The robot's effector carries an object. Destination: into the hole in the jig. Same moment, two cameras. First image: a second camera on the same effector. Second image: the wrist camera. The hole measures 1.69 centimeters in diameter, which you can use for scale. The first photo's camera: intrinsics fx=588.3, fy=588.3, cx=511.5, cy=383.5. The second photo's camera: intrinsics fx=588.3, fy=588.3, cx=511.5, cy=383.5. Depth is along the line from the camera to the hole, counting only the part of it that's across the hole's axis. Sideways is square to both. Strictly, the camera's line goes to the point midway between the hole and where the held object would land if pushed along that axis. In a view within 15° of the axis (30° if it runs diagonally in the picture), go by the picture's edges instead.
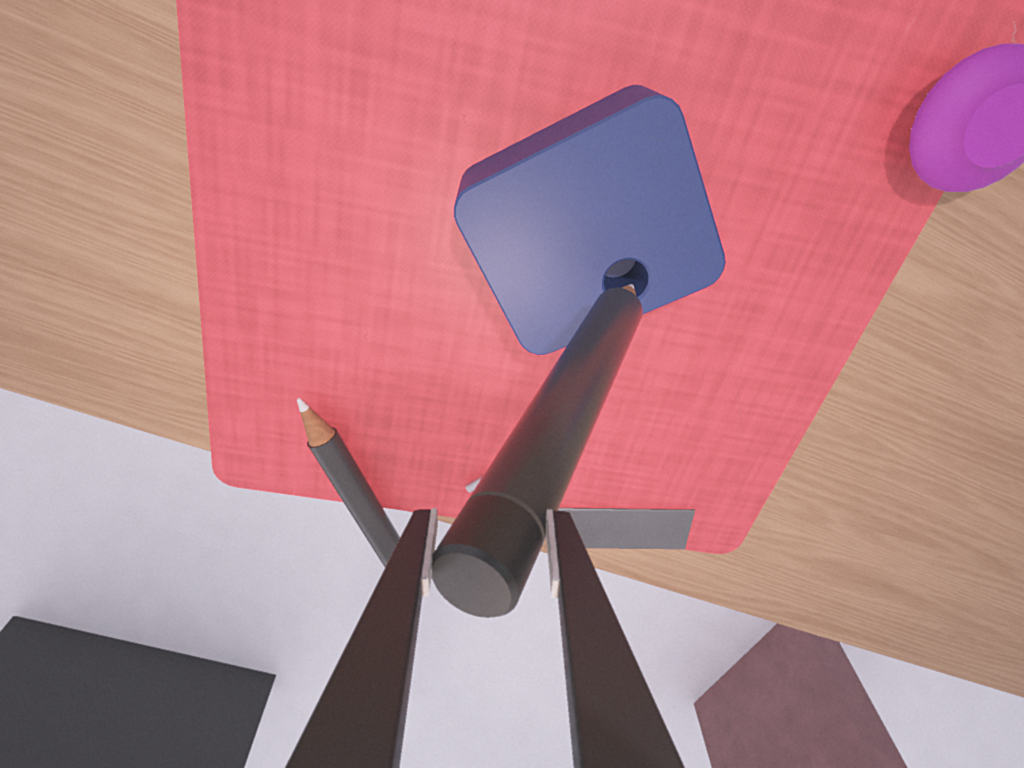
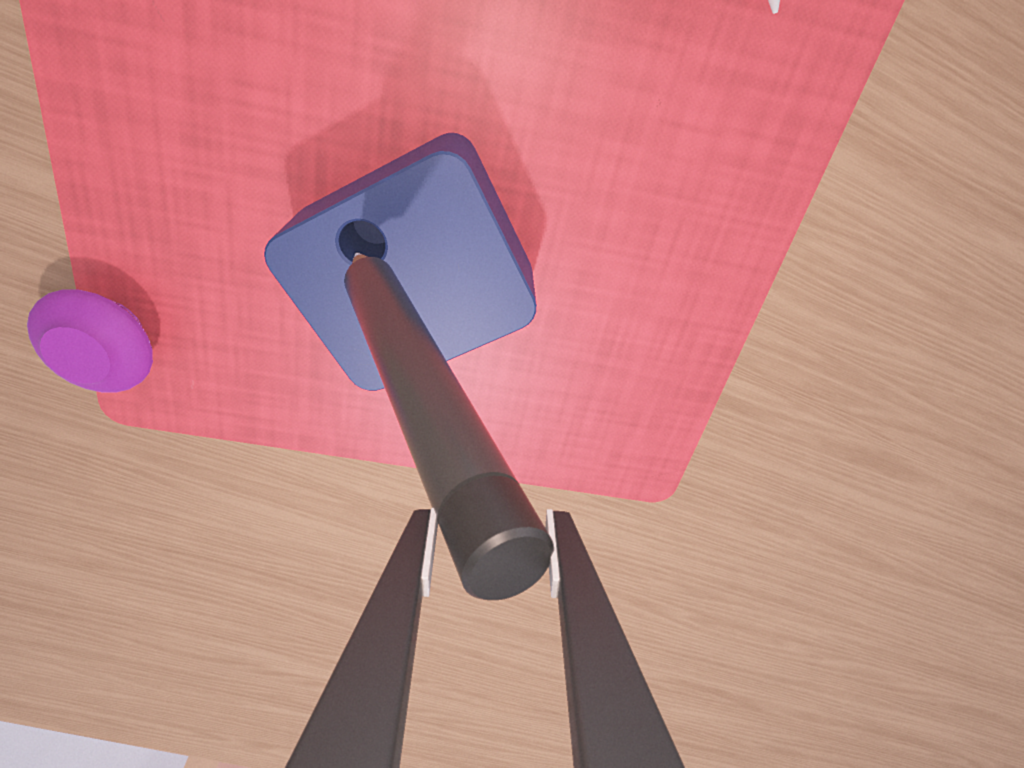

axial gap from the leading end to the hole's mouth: 7.7 mm
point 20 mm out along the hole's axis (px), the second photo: [349, 264]
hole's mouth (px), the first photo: [626, 281]
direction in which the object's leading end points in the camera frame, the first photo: [0.34, -0.47, 0.81]
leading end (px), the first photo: [631, 286]
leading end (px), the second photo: [357, 255]
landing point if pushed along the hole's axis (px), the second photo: [361, 247]
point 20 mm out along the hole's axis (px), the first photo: [637, 303]
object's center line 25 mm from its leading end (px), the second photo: [370, 281]
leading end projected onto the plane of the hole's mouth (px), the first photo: [627, 278]

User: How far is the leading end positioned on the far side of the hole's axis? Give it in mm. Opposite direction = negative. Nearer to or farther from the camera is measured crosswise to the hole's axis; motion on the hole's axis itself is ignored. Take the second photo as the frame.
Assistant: 1.1
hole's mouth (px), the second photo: [361, 244]

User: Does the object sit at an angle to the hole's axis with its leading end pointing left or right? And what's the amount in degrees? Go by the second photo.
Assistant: 18° left

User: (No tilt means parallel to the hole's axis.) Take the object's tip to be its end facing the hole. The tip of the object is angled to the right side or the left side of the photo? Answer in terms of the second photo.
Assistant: It is angled to the left side.
